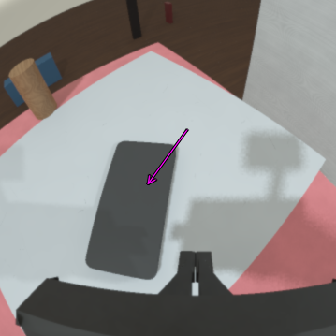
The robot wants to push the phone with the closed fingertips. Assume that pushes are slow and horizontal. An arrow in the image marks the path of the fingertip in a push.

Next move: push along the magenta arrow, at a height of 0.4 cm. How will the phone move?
It slides along with almost no turn.
